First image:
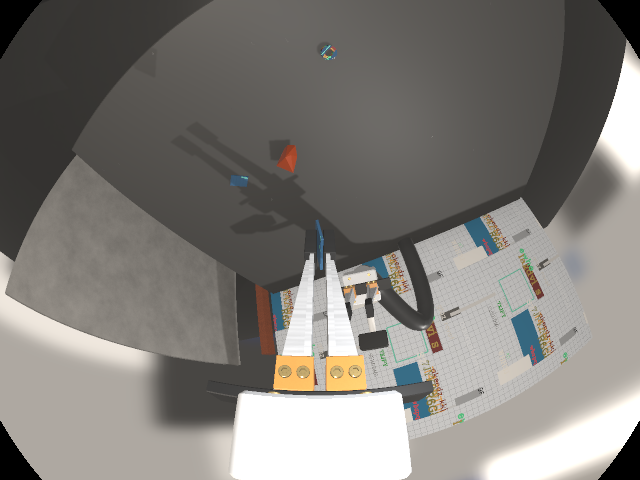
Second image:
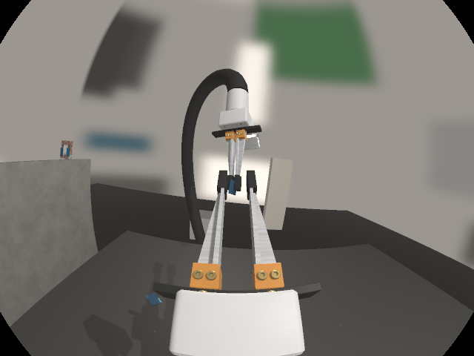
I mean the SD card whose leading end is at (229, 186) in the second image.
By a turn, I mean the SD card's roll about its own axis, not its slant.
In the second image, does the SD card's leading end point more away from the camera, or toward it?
Toward
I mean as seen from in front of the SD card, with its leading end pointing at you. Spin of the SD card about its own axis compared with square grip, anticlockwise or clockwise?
Clockwise
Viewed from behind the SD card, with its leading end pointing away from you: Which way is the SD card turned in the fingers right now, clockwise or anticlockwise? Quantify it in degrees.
Anticlockwise, 9 degrees
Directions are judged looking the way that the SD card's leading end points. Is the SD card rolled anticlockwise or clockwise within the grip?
Anticlockwise
